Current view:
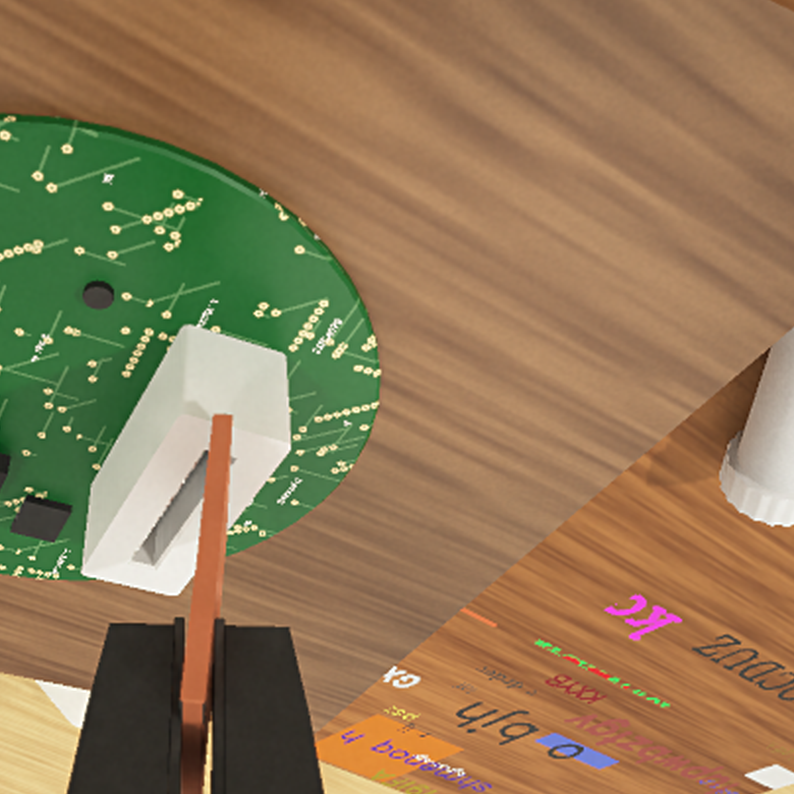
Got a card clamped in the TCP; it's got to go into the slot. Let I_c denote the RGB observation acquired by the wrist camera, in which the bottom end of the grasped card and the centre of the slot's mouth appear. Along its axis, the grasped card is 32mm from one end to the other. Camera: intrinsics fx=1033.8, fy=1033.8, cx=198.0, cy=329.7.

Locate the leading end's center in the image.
(220,481)

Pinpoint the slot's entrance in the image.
(178,514)

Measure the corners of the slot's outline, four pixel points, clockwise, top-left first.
(206,452), (232,459), (153,568), (130,563)

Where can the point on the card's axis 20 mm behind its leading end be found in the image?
(203,641)

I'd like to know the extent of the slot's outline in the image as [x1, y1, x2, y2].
[130, 452, 232, 568]

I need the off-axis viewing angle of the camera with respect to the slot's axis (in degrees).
55

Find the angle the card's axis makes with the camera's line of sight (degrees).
53

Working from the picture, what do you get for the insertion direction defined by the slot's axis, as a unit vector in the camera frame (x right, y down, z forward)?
[0.02, -0.71, 0.71]

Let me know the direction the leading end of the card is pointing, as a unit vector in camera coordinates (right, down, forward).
[0.10, -0.70, 0.71]

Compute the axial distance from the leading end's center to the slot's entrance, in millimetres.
1.4

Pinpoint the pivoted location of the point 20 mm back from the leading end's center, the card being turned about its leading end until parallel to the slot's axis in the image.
(219,643)

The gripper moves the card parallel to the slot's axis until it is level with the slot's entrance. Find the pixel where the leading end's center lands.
(220,471)

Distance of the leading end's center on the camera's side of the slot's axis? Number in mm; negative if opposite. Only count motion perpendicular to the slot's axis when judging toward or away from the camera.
8.8

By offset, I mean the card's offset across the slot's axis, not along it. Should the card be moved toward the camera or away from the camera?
away from the camera

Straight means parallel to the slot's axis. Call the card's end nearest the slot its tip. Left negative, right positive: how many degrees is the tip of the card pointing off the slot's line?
5°

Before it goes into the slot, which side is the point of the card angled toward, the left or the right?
It's angled toward the right.

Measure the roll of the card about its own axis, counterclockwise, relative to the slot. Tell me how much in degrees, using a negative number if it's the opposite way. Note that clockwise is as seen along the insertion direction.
22

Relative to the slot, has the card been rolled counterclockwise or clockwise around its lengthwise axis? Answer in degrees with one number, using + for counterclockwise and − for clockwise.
22

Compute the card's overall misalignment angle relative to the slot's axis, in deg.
5
